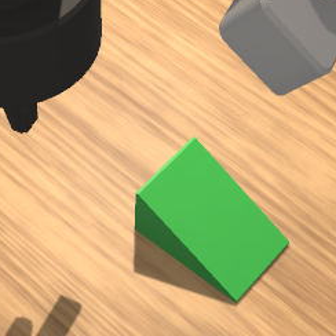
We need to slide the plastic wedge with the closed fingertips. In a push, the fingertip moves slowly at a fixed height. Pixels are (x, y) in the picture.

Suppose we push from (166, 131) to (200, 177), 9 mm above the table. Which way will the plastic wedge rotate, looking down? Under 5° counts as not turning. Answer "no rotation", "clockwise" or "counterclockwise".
clockwise
